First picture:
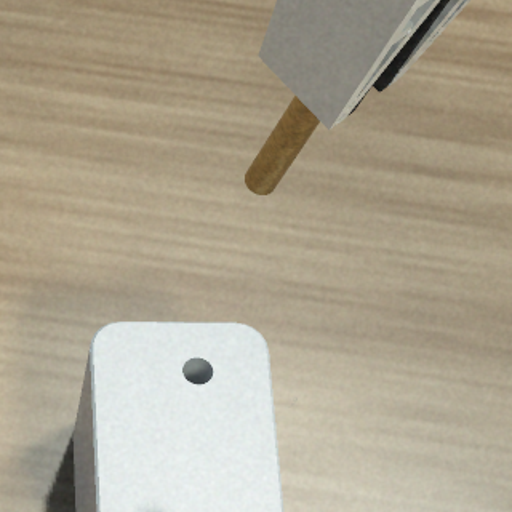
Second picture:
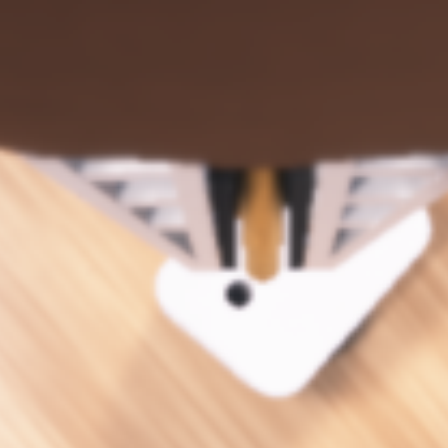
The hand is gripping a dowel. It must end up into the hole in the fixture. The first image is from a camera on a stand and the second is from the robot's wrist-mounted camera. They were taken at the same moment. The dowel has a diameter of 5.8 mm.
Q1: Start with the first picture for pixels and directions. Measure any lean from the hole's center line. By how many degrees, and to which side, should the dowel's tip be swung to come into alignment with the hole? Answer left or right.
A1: 10 degrees, right
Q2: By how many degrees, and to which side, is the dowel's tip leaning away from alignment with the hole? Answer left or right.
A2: 10 degrees, left
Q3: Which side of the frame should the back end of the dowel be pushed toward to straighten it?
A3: Left
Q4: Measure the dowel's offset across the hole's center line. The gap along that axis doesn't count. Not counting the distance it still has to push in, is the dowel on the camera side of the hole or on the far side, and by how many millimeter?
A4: On the camera side, 1 mm.
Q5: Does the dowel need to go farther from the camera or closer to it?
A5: Farther from the camera, by 1 mm.
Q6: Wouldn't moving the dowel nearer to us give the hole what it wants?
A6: No
